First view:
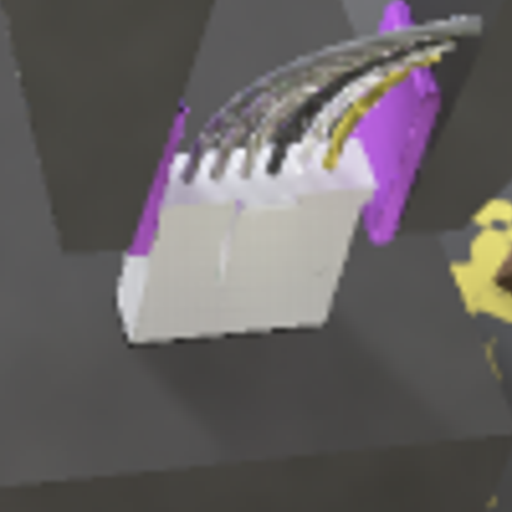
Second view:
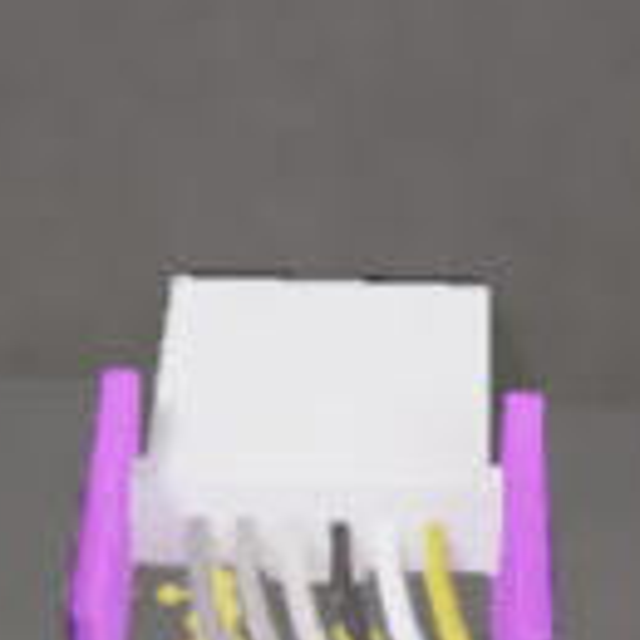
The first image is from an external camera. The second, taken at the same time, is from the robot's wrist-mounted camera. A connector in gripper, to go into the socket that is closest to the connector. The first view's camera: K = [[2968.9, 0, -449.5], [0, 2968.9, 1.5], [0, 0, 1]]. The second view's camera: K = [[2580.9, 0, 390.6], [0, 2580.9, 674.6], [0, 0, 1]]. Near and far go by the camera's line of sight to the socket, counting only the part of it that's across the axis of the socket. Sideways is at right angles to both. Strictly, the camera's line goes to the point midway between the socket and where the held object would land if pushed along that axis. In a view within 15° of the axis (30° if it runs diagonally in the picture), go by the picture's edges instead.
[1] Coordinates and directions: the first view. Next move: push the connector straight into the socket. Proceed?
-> Yes. It's lined up and straight, so guide it straight in.

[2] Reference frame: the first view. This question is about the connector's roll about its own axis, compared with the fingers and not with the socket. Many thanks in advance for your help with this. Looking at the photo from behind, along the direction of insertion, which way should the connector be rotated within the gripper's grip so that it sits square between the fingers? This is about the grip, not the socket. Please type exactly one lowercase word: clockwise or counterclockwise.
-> clockwise

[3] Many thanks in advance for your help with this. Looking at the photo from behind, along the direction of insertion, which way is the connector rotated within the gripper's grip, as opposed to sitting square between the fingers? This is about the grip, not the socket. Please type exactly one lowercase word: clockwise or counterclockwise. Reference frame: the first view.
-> counterclockwise

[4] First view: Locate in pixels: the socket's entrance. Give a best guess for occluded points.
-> [218, 314]

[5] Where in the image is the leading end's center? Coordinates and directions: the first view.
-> [219, 313]

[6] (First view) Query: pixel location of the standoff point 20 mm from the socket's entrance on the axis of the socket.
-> [258, 175]

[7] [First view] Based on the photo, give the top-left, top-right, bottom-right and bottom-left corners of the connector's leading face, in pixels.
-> [115, 301], [307, 281], [323, 325], [129, 345]

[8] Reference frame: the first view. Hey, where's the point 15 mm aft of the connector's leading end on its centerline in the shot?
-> [247, 209]

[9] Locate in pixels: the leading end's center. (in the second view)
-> [330, 317]

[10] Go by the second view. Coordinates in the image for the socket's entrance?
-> [331, 313]

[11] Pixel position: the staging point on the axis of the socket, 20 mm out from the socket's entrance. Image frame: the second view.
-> [318, 524]

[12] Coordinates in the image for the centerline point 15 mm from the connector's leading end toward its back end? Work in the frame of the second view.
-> [320, 469]

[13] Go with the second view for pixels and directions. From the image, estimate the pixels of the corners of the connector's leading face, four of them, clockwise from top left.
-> [176, 276], [486, 285], [482, 357], [179, 348]

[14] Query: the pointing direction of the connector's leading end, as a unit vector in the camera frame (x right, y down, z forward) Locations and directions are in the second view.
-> [0.02, -0.66, 0.75]

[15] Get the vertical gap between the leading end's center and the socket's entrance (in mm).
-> 0.2

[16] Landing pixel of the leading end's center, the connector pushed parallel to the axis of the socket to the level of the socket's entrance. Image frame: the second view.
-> [331, 314]

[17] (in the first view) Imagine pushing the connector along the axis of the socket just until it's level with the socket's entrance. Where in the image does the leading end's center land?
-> [219, 314]
